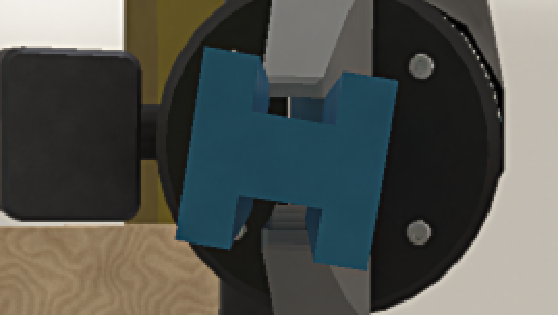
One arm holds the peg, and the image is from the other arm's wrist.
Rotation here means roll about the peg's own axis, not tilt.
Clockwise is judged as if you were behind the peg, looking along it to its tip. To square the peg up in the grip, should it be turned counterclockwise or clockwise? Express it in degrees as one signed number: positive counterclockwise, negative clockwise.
-9
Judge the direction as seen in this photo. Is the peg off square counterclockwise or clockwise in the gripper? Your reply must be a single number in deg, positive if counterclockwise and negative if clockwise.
-9
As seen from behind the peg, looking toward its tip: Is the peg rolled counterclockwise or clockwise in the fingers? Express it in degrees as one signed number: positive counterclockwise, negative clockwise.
9
